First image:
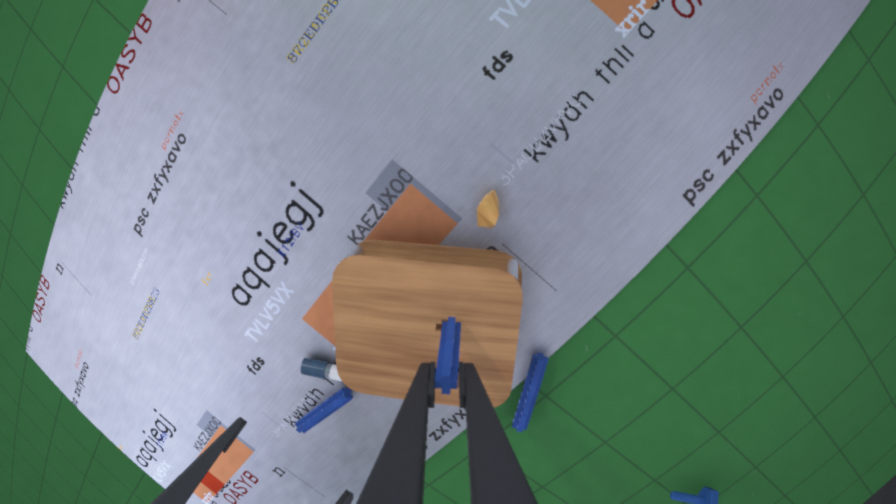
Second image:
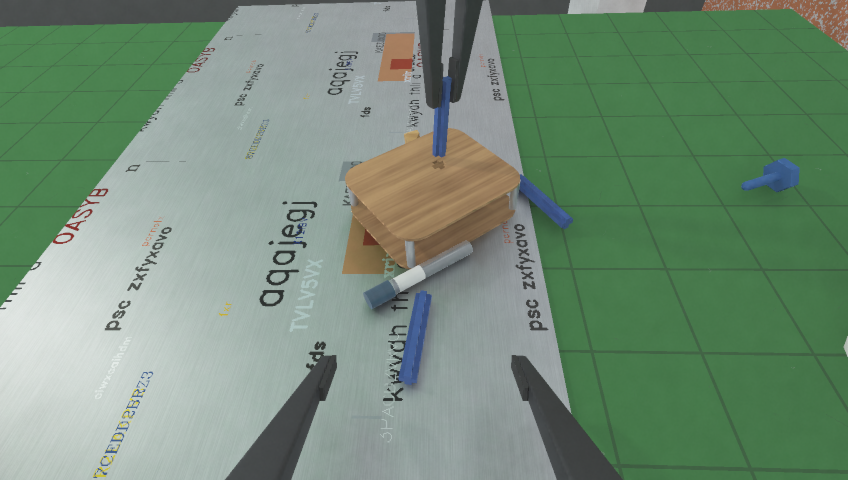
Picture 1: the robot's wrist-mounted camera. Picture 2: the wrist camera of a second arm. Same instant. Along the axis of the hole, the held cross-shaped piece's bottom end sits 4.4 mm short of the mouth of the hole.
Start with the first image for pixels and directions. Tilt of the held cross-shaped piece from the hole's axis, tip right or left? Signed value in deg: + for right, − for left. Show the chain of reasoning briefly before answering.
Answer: Tip at (451, 324)
30 mm back along its center line: (448, 359)
If it were straight, that would be at (442, 358)
The difference has a component of 5.9 px right
At about 2.51 px/mm, that's 5.9 / 2.51 = 2.4 mm
Its back end leans asin(2.4 / 30) = 5° that way, so its tip points left
So: -5
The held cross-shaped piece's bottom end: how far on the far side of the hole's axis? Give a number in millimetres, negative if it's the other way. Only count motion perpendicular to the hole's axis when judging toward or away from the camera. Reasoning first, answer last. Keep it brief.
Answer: The first image: tip at (451, 324), hole at (445, 328)
The second image: tip at (439, 153), hole at (439, 164)
Let g be the gap along the axis, d the offset away from the first image's camera, and s the offset to the right in the first image
s ≈ 2.5 mm
In the first image it looks -2.2 mm out along the axis: 0.48 g + 0.88 d - 0.01 s = -2.2
In the second image it looks 6.8 mm out along the axis: 0.79 g - 0.55 d + 0.26 s = 6.8
Solving: g = 4.4 mm, d = -4.9 mm
So: -4.9
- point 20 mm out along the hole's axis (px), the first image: (438, 349)
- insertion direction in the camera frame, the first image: [0.13, -0.30, 0.95]
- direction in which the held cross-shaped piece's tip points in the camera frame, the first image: [0.05, -0.30, 0.95]
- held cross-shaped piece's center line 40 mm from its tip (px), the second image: (442, 92)
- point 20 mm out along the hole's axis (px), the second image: (438, 137)
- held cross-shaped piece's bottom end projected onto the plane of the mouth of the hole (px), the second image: (439, 159)
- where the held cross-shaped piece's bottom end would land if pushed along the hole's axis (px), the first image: (453, 320)
